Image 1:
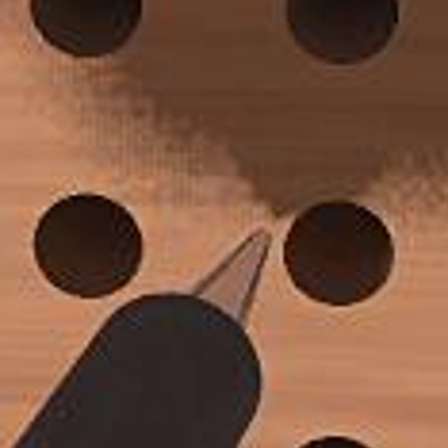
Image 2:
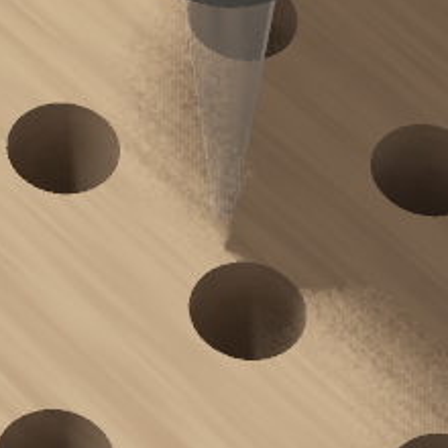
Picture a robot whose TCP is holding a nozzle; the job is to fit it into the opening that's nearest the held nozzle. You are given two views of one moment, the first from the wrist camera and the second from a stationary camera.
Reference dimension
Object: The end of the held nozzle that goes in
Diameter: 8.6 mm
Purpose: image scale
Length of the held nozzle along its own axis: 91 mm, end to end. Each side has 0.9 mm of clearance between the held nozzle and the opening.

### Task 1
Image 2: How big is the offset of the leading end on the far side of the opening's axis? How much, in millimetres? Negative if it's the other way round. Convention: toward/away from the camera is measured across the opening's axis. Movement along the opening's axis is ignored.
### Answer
+6

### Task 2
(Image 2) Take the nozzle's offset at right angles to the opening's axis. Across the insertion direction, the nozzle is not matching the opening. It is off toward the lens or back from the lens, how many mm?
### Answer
Back from the lens, 6 mm.

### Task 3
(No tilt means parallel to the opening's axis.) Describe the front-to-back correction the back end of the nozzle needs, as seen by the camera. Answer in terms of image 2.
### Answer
Leaning toward the camera

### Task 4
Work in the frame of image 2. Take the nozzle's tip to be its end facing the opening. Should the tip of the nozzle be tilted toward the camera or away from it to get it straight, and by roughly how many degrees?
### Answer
Away from the camera, 4°
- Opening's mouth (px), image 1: [338, 253]
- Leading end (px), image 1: [262, 237]
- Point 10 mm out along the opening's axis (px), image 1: [332, 291]
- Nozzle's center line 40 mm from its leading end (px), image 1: [154, 408]
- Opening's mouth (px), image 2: [247, 310]
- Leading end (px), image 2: [223, 213]
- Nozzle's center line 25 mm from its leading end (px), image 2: [228, 16]
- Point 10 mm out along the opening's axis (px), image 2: [261, 245]
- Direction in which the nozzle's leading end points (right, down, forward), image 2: [0.07, 0.68, 0.73]
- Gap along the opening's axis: 5 mm
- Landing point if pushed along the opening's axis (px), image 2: [218, 244]
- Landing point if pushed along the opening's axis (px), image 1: [266, 220]
